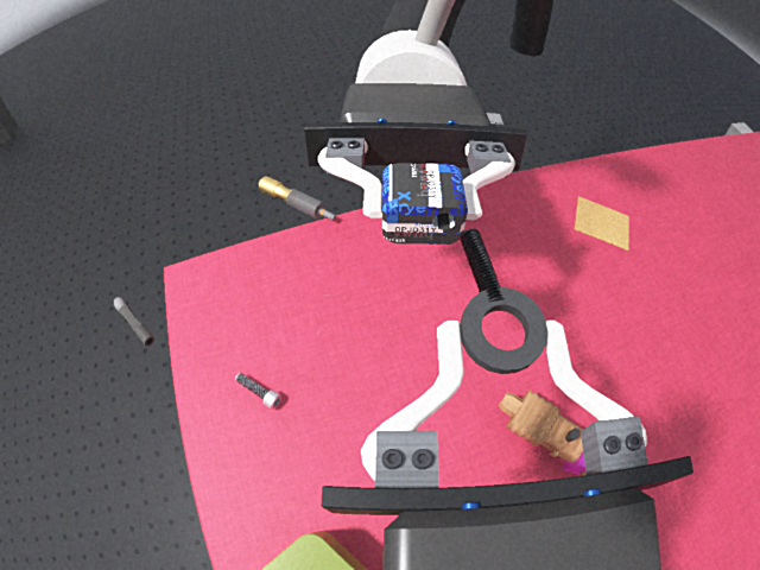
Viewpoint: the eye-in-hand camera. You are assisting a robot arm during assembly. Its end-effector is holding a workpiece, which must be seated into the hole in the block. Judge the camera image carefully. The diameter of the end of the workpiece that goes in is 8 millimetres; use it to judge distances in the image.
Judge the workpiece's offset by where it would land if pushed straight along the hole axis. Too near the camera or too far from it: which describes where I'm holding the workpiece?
Too far from it.

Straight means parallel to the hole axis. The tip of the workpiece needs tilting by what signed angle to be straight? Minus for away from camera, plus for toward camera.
-7°

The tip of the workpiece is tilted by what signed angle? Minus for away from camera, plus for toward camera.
+7°

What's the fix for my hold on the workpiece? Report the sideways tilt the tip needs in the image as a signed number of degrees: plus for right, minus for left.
11°

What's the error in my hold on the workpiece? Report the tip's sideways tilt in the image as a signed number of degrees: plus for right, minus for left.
-11°

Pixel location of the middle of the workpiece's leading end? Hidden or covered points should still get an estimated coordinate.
[469, 234]

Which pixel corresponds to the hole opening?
[443, 221]

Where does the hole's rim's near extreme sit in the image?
[442, 213]

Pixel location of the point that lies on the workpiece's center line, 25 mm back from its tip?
[490, 291]

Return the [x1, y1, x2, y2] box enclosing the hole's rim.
[431, 213, 455, 229]

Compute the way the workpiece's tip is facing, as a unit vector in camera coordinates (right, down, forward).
[-0.19, -0.85, 0.49]

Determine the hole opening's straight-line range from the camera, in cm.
15.5 cm

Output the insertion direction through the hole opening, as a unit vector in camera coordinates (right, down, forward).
[0.02, -0.83, 0.56]

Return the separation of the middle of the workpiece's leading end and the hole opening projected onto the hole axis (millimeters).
4.1

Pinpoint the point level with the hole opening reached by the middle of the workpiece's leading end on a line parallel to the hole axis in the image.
[468, 226]
